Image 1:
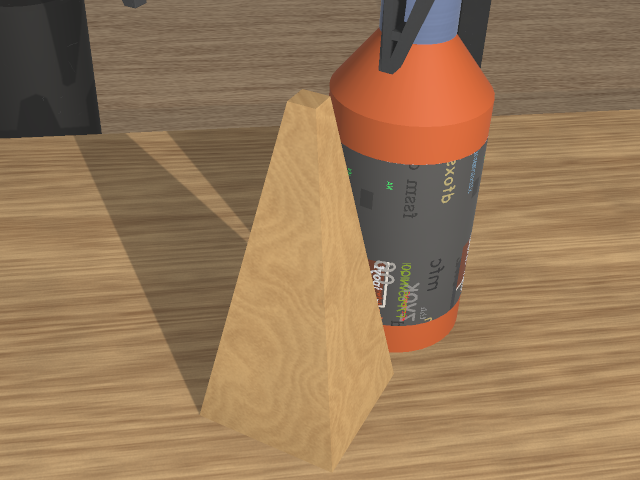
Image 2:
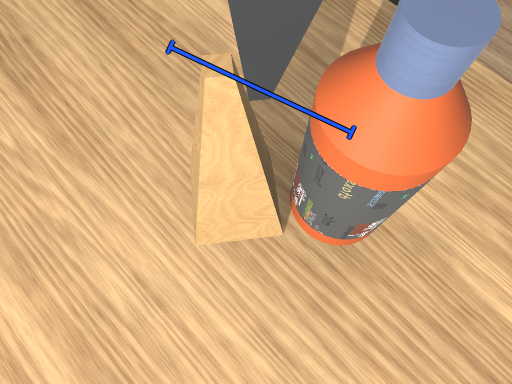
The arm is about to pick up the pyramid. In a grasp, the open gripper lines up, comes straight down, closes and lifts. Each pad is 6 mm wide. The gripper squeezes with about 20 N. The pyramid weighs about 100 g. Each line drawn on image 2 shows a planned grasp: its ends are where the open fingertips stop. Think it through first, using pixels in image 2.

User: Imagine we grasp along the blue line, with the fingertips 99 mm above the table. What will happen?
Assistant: Open fingertips: (170, 47) and (351, 132)
Way in: a finger hits the bottle at (408, 23).
Answer: A finger hits the bottle on the way in.
